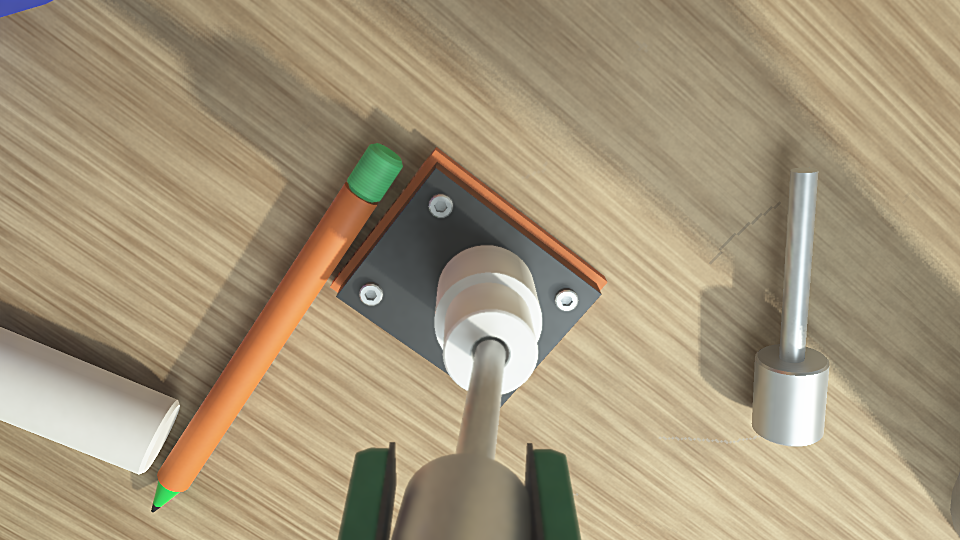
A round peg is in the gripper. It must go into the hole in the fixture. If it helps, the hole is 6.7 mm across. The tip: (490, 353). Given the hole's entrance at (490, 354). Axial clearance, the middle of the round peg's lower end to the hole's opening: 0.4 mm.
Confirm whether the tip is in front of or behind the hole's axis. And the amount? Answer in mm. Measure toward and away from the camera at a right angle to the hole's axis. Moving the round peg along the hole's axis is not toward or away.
in front, 0.3 mm
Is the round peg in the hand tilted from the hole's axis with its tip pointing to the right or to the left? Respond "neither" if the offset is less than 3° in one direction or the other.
right
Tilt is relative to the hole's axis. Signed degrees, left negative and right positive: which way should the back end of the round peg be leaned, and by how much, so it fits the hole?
+5°
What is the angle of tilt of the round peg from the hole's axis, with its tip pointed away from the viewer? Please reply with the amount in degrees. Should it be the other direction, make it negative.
1
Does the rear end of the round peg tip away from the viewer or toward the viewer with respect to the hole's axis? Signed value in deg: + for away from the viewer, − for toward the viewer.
-1
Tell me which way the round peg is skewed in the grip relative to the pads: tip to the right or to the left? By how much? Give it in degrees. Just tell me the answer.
right, 5°
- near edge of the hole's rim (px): (489, 337)
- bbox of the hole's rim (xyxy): [471, 336, 509, 371]
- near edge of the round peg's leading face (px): (489, 339)
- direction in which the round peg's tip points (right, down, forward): [0.08, -0.32, 0.94]
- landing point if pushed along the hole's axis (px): (490, 352)
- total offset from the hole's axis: 0.3 mm
